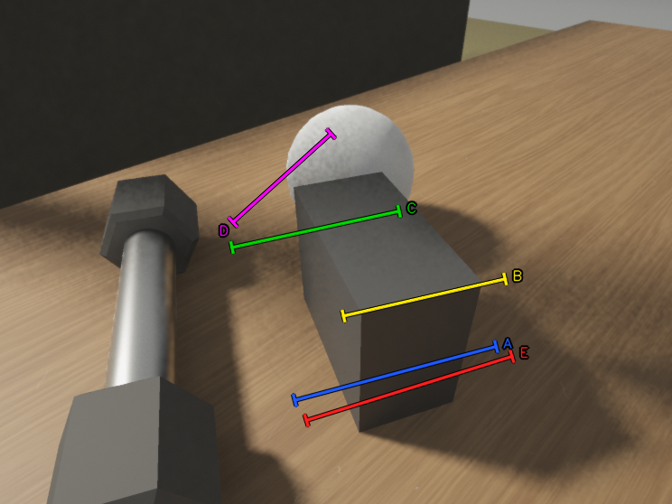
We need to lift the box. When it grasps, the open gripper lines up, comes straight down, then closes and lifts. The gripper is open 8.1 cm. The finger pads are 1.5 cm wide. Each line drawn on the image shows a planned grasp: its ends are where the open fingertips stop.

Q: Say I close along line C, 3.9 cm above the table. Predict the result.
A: It's held firmly, and lifts cleanly.
